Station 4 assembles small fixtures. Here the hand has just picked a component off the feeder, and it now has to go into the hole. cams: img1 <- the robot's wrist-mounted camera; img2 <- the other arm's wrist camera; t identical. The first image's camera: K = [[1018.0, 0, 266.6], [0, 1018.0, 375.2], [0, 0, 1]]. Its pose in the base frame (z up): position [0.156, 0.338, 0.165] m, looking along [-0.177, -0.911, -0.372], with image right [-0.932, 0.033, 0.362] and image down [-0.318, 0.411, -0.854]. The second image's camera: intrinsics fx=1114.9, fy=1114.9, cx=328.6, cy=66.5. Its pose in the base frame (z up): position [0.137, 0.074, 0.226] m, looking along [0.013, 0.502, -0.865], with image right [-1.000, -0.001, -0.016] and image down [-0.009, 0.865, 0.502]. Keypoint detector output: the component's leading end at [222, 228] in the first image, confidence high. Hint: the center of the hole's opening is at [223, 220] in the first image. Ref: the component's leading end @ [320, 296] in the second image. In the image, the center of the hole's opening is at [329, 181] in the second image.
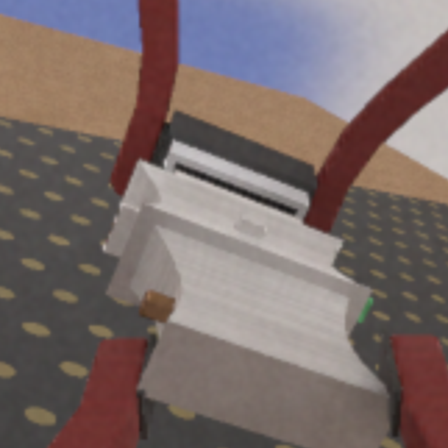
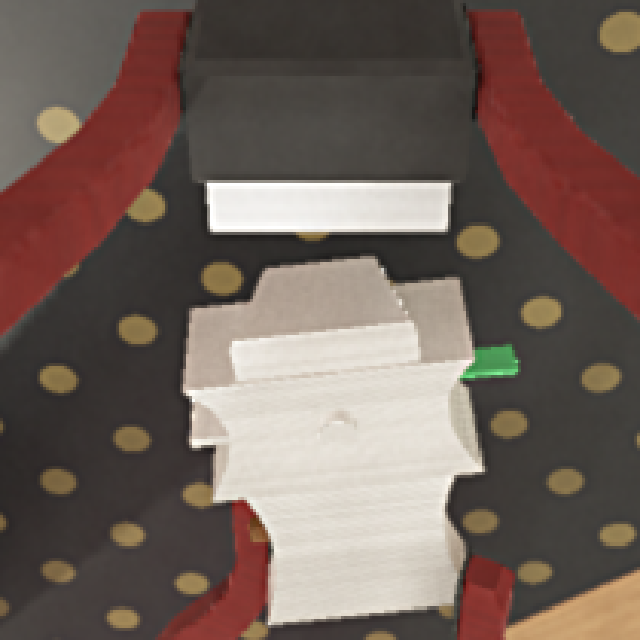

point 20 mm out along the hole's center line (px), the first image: [219, 261]
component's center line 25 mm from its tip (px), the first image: [239, 285]
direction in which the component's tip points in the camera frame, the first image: [-0.14, -0.46, 0.87]
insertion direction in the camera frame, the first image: [0.00, -0.48, 0.88]
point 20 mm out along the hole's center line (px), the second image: [329, 297]
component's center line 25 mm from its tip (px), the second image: [342, 430]
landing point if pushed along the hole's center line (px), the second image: [319, 203]
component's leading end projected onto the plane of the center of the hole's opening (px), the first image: [225, 199]
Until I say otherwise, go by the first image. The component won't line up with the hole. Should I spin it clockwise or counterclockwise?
Spin it 2° counterclockwise.
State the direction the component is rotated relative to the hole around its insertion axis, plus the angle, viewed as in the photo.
clockwise, 2°
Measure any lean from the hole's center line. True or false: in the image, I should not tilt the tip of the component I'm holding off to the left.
True
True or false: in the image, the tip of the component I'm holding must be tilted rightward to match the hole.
True
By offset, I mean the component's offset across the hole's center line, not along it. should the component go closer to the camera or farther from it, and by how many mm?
farther from the camera, 4.2 mm
